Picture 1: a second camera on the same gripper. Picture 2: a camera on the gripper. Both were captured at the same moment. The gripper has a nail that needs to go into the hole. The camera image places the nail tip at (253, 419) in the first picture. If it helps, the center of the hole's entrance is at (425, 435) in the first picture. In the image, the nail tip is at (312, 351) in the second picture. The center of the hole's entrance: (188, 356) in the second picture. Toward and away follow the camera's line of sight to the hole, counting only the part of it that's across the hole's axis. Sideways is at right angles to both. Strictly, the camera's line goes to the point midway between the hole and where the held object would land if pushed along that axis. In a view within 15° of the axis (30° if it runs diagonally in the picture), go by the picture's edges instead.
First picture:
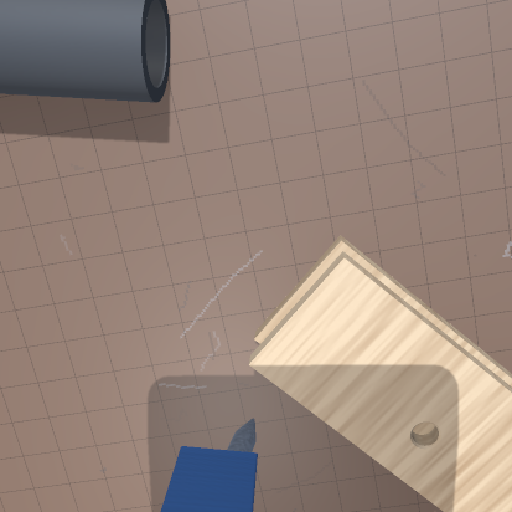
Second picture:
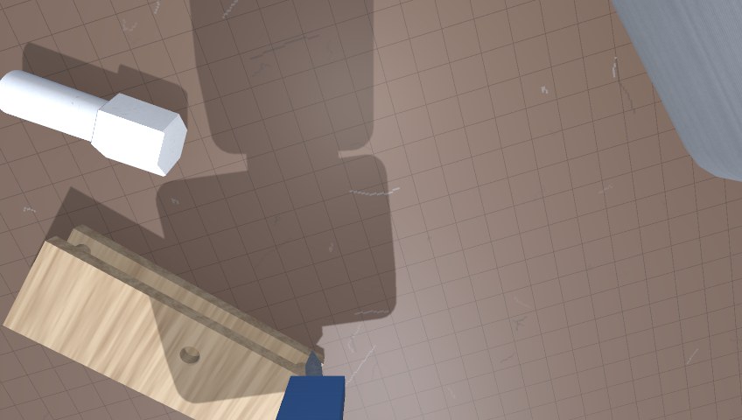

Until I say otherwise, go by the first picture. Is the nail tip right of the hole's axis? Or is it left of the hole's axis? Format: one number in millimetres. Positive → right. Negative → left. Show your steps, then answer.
Tip at (253, 419), hole at (425, 435)
Gap along the axis ≈ 0.2 mm
Pushed straight in, it lands at (253, 419)
Its miss has a component of 170.7 px left
Scale that way ≈ 4.61 px/mm
Offset = 170.7 / 4.61 = 37.0 mm
Final answer: -37.0

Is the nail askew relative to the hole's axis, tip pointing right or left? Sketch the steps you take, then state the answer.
Tip at (253, 419)
10 mm back along its center line: (241, 447)
If it were straight, that would be at (248, 448)
The difference has a component of 7.2 px left
At about 4.93 px/mm, that's 7.2 / 4.93 = 1.5 mm
Its rear end leans asin(1.5 / 10) = 9° that way, so its tip points right
Final answer: Right

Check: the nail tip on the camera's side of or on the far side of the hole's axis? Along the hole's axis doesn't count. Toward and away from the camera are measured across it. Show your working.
The first picture: tip at (253, 419), hole at (425, 435)
The second picture: tip at (312, 351), hole at (188, 356)
Let g be the gap along the axis, d the offset away from the first picture's camera, and s the offset to the right in the first picture
s ≈ -37.1 mm
In the first picture it looks -11.7 mm out along the axis: 0.58 g + 0.79 d + 0.18 s = -11.7
In the second picture it looks -17.2 mm out along the axis: 0.62 g - 0.54 d + 0.56 s = -17.2
Solving: g = 0.1 mm, d = -6.5 mm
Final answer: Camera's side

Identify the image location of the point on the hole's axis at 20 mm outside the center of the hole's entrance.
(446, 501)

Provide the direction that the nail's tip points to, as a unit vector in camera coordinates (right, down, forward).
[0.18, -0.22, 0.96]

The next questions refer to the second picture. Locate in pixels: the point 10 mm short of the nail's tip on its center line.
(313, 372)

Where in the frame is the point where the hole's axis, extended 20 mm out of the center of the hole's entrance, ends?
(158, 401)

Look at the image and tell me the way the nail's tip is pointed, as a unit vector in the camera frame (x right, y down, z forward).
[-0.18, -0.25, 0.95]

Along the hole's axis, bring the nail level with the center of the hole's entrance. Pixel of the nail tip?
(312, 351)

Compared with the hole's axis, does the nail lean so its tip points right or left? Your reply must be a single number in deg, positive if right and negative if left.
-8
